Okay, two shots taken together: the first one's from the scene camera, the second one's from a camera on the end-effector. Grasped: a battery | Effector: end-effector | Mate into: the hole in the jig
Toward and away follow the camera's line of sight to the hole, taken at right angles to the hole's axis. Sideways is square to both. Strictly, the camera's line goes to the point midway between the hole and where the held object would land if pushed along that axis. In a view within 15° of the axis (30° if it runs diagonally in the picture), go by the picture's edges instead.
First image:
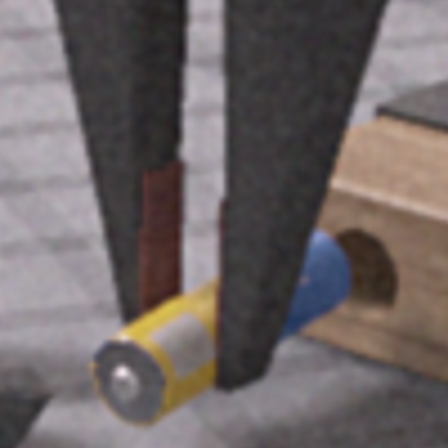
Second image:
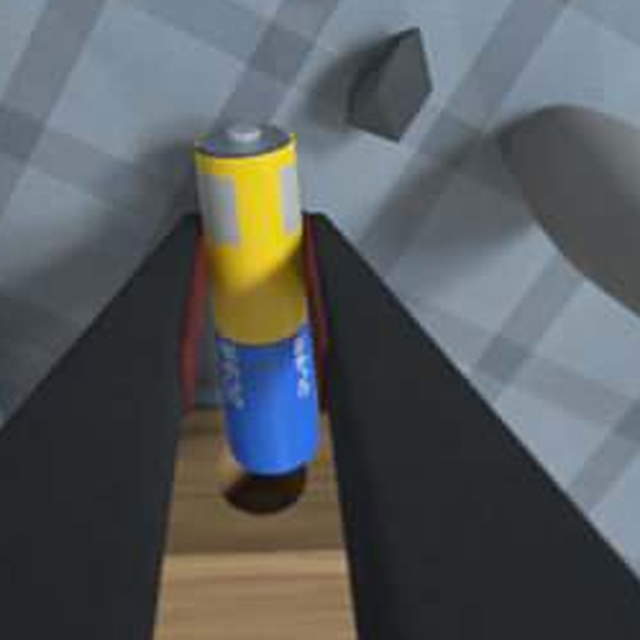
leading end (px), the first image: (315, 268)
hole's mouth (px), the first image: (361, 273)
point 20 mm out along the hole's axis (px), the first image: (283, 306)
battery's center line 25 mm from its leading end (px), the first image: (225, 324)
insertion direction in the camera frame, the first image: [0.71, -0.14, 0.69]
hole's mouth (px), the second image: (261, 472)
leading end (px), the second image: (273, 438)
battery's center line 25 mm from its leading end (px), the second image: (259, 295)
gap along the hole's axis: 10.0 mm
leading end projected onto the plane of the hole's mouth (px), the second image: (273, 488)
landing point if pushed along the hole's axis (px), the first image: (353, 253)
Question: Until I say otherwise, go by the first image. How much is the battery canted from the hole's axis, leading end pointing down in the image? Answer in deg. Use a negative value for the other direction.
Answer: -6
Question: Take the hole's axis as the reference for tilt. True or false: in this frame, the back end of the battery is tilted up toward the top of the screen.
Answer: False
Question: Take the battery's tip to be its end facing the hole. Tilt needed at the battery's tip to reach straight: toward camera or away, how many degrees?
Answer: Toward, 2°
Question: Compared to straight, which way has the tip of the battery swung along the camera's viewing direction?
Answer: Away from the camera
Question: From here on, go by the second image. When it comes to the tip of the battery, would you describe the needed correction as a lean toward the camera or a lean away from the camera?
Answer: Away
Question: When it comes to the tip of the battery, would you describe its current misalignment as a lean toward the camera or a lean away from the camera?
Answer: Toward
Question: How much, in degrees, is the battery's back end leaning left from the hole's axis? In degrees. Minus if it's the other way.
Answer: +5
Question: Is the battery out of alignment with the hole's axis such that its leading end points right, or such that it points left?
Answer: right
